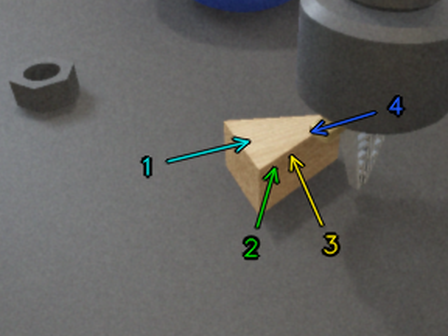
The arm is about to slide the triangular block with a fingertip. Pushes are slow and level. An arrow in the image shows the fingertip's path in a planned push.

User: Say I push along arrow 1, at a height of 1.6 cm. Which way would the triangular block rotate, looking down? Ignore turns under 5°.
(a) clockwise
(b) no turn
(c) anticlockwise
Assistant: a
